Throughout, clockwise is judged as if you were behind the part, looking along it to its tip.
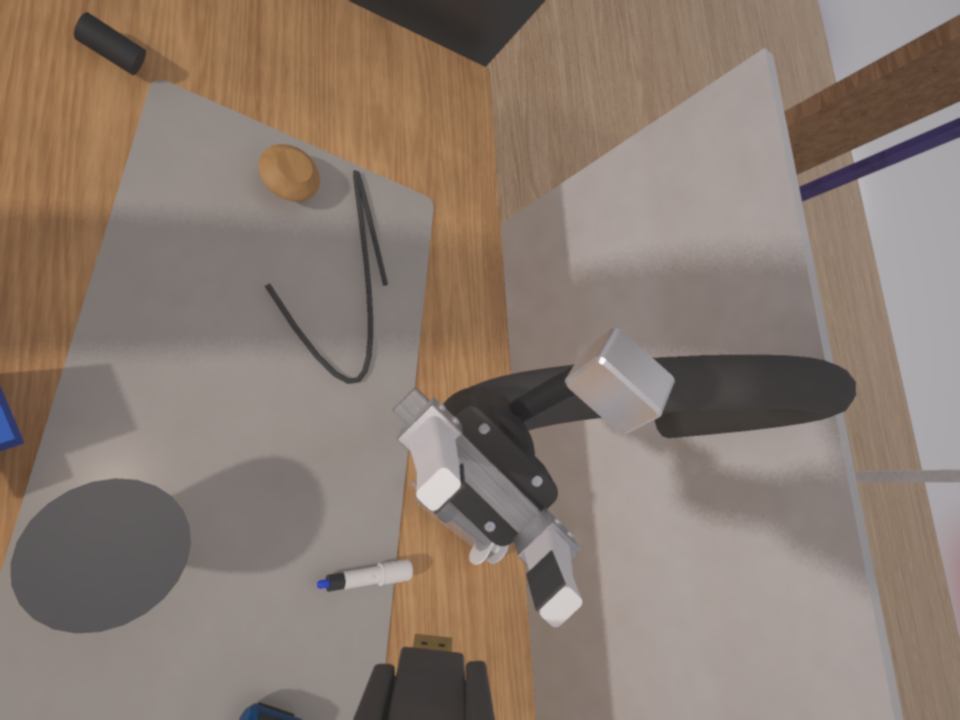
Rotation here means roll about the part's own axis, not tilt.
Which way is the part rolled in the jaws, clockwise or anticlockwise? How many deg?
9 deg clockwise

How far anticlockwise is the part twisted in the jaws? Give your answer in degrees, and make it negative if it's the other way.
-9
